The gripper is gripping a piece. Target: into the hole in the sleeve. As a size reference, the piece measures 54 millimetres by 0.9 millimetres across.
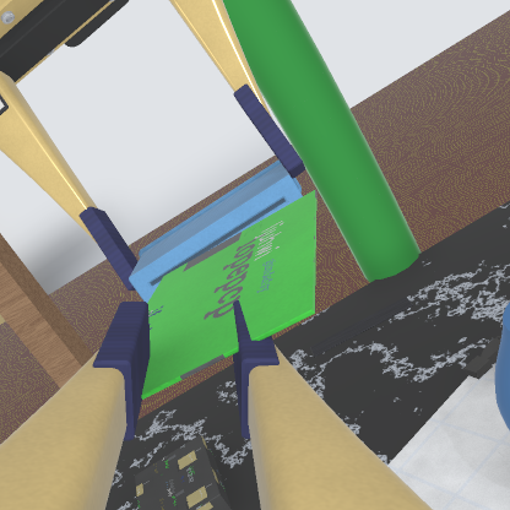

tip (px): [237, 235]
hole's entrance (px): [216, 243]
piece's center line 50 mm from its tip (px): [212, 300]
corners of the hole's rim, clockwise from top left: [151, 282], [281, 199], [283, 203], [153, 285]
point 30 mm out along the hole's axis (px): [213, 266]
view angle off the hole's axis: 13°
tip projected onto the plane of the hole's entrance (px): [236, 220]
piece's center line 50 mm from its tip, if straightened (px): [237, 282]
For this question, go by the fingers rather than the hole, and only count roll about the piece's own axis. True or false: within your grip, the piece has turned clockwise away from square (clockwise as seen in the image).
False
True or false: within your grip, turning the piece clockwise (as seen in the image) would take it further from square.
False
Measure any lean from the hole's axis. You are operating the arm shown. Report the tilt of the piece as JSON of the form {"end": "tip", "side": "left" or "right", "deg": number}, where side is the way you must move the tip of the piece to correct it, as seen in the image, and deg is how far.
{"end": "tip", "side": "left", "deg": 7}
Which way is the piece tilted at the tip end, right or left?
Right
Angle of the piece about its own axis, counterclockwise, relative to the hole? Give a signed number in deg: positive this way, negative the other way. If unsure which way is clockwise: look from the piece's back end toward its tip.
-1
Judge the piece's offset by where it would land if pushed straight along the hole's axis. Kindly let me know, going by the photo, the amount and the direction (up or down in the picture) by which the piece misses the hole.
Up, 7.8 mm
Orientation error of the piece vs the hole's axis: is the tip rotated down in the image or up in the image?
up
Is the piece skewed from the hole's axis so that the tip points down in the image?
no
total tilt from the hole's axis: 9°
